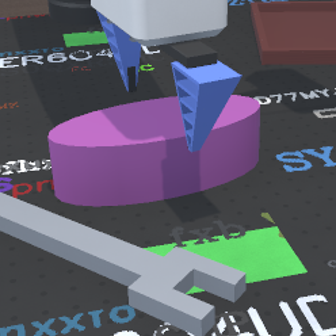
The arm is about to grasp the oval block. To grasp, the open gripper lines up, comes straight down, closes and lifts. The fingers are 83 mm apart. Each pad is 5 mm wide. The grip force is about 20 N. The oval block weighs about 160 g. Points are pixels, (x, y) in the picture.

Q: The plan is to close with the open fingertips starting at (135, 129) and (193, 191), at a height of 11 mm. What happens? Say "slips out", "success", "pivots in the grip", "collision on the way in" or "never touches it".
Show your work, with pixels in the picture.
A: Way in: clear.
The fingers overlap it by 24 mm from their tips.
Width at the pads: 53 mm
Once gripped, the pads press on it head-on.
Weight: about 160 g
Center of mass: (159, 146), 1 mm horizontally from the middle of where it's gripped
The pads can hold that.
Answer: success
